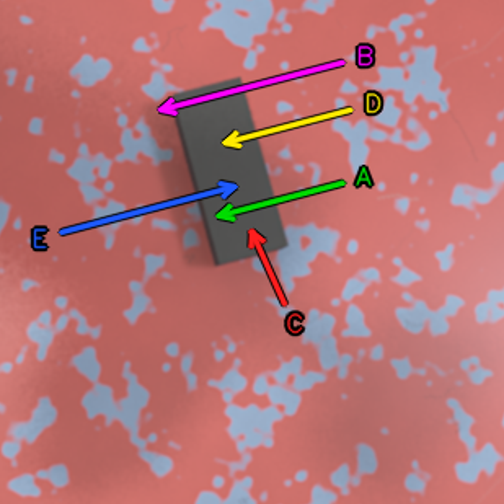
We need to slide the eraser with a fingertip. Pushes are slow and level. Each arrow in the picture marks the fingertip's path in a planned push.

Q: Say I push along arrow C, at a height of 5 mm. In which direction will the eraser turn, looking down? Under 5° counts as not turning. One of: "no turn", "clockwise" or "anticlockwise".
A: no turn
